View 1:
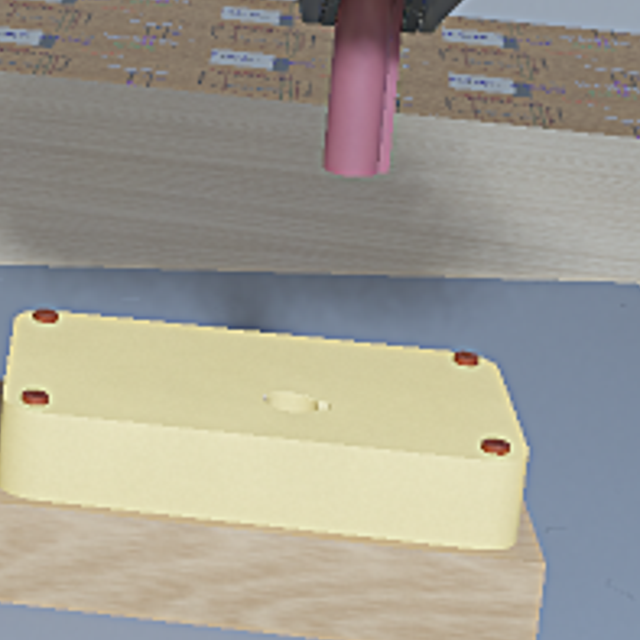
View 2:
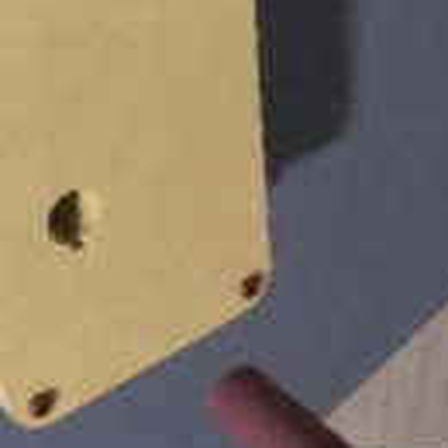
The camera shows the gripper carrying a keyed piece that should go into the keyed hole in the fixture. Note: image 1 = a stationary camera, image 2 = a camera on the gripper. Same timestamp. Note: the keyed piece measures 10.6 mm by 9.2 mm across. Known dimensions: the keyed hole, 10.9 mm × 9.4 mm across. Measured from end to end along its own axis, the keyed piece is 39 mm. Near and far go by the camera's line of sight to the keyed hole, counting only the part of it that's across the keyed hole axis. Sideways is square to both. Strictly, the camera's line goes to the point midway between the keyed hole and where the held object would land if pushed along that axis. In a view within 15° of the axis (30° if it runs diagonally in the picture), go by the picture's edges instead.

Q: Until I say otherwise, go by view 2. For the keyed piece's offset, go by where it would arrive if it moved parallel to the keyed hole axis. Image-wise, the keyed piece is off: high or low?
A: Low
